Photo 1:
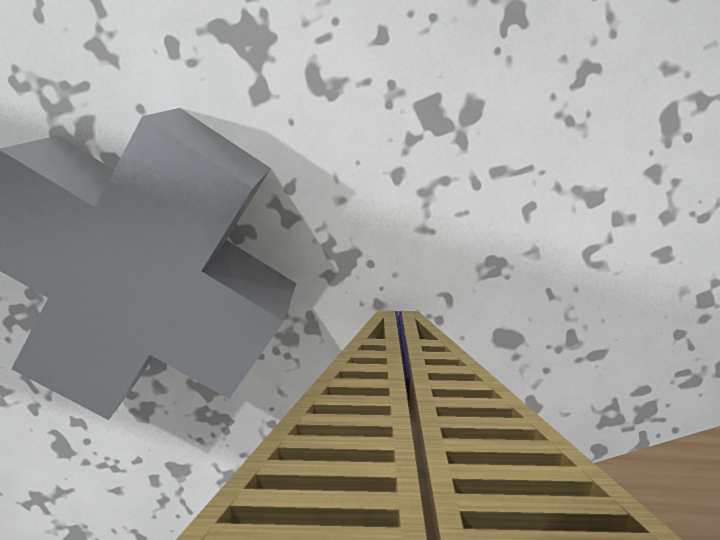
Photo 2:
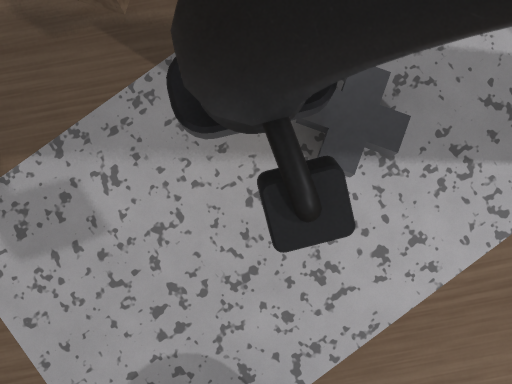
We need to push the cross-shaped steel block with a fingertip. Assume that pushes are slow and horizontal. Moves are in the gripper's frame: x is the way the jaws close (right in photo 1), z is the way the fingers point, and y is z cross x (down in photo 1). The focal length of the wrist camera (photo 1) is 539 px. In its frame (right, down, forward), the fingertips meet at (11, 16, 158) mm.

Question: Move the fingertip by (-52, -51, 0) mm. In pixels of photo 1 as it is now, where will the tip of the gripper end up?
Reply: (203, 147)

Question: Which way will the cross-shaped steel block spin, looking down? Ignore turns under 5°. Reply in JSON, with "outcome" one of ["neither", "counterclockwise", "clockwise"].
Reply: {"outcome": "counterclockwise"}

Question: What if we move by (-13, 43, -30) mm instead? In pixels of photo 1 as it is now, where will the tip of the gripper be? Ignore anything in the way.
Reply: (348, 518)

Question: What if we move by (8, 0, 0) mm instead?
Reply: (424, 326)

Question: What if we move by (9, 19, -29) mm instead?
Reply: (433, 445)

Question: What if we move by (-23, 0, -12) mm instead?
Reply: (315, 343)

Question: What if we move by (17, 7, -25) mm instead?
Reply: (469, 398)
